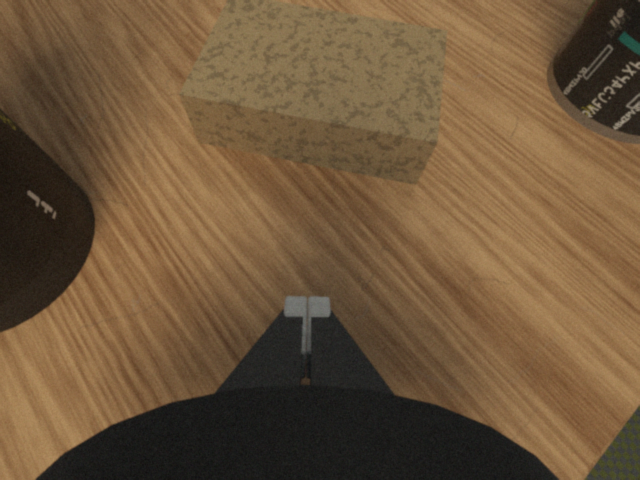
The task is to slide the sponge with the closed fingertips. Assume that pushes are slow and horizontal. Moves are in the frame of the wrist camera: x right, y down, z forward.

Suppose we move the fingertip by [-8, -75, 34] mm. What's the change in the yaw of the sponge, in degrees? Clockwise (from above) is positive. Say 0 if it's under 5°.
9

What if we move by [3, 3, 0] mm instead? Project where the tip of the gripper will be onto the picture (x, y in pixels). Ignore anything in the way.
[318, 316]

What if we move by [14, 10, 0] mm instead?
[353, 340]

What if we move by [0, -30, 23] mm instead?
[309, 214]

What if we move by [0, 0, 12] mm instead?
[308, 300]

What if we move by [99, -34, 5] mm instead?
[612, 200]
